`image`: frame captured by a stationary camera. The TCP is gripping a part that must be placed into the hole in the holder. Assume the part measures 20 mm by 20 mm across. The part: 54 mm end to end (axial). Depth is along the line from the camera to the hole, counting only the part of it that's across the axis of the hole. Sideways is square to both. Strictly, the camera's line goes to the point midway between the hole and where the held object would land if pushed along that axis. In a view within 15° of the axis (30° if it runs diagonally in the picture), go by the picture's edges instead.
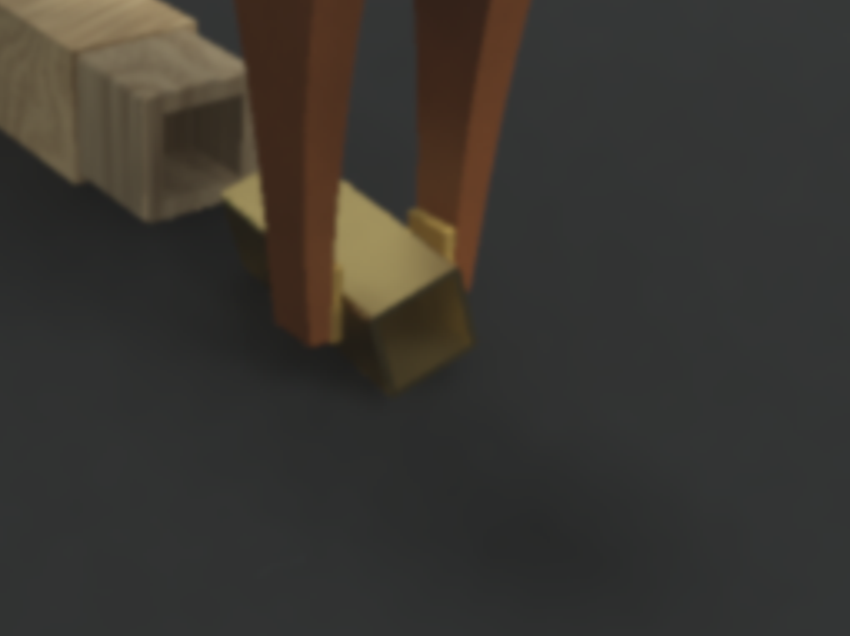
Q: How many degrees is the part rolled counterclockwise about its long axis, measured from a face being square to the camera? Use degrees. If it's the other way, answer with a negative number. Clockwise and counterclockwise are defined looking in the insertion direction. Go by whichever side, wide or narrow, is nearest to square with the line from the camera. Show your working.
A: Across its tip, its midline runs from (231, 232) to (313, 185)
Square to the camera, that would run from (241, 246) to (304, 170)
So it's rolled about 27° clockwise
Final answer: -27
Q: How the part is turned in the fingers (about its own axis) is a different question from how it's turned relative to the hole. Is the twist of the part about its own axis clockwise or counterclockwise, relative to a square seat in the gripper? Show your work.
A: Across its tip, its midline runs from (231, 232) to (313, 185)
Square in the fingers, that would run from (229, 219) to (314, 198)
So it's rolled about 18° counterclockwise
Final answer: counterclockwise
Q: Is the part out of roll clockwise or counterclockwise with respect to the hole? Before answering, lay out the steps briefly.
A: Across its tip, its midline runs from (231, 232) to (313, 185)
Matched to the hole, that would run from (229, 219) to (314, 198)
So it's rolled about 18° counterclockwise
Final answer: counterclockwise
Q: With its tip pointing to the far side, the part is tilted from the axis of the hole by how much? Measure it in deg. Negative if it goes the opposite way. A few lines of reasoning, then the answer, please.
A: If it were straight, the part would be seen about 44° from end-on
It's seen about 41° from end-on
Its back end leans 44 - 41 = 3° to the near side, so its tip points to the far side
Final answer: 3
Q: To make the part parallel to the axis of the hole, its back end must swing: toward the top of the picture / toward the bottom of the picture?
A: up
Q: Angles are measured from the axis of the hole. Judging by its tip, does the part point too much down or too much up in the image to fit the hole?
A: up
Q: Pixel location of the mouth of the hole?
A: (203, 147)
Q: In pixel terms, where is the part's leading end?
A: (272, 208)
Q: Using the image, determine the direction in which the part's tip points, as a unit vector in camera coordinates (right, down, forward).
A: [-0.49, -0.44, 0.76]
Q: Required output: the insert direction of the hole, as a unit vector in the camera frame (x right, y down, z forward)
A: [-0.56, -0.41, 0.72]
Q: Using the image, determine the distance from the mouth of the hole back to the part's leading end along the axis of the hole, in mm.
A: 26.5 mm
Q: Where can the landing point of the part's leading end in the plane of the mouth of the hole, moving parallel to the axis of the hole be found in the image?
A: (201, 161)
